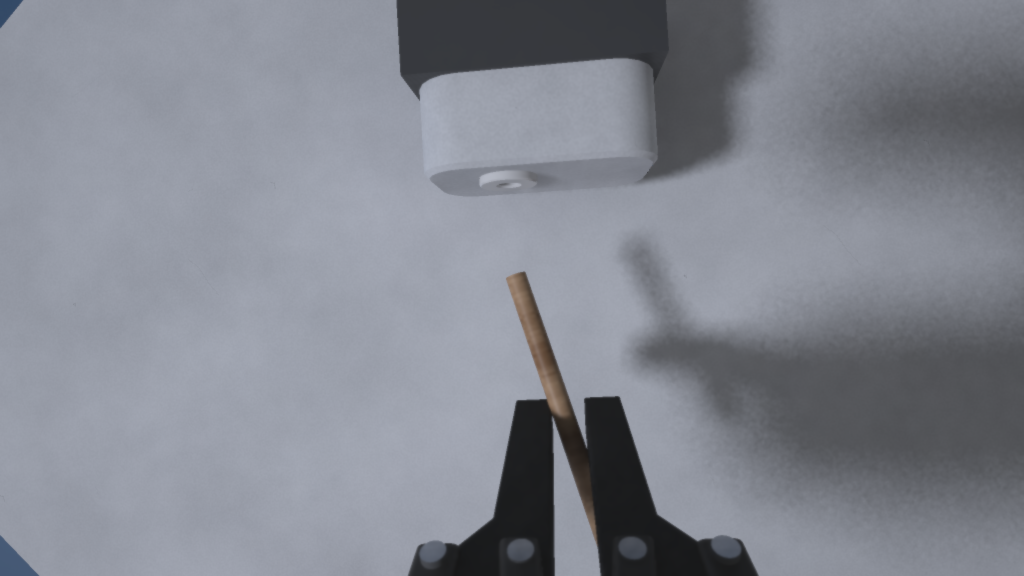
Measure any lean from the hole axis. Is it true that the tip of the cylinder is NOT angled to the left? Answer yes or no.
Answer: no
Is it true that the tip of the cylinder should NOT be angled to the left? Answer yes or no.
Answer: yes
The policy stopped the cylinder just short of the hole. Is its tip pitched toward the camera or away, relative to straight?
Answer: Its tip is pitched away from the camera.
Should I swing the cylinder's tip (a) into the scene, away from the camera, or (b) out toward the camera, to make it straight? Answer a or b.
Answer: b
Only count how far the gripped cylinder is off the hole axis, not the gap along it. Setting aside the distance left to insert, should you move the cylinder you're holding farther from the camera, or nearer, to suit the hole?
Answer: Farther
